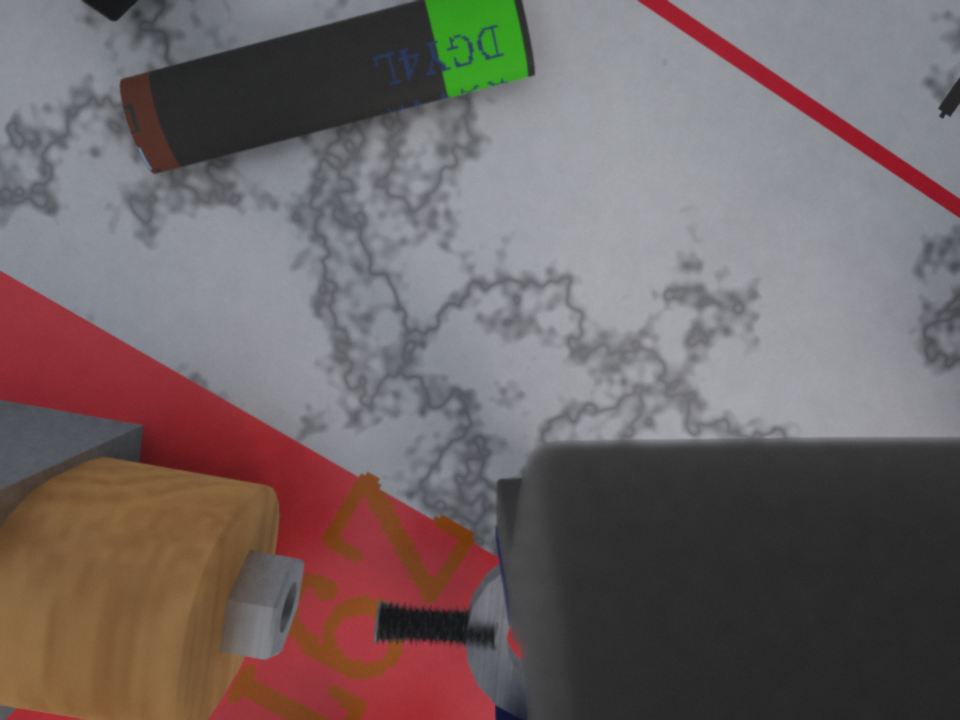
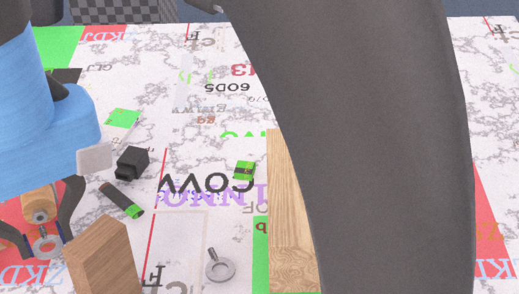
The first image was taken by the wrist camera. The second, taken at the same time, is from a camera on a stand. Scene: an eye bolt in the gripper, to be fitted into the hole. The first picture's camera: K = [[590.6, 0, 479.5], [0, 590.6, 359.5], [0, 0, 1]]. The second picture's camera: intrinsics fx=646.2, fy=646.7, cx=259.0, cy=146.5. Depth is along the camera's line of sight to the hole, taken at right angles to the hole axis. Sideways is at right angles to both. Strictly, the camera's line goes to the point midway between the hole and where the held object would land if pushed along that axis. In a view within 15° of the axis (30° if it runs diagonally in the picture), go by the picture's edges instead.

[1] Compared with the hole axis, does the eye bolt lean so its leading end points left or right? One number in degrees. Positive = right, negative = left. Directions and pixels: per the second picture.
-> -5.7
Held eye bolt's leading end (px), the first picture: (376, 621)
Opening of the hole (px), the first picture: (288, 606)
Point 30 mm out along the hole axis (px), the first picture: (532, 648)
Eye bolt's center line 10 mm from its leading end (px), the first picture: (459, 627)
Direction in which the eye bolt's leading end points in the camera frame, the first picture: [-1.00, -0.08, -0.04]
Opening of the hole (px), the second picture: (40, 218)
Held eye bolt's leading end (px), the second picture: (41, 227)
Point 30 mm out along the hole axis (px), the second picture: (44, 245)
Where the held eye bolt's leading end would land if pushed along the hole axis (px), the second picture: (40, 218)
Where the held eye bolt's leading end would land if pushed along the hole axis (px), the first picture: (288, 606)
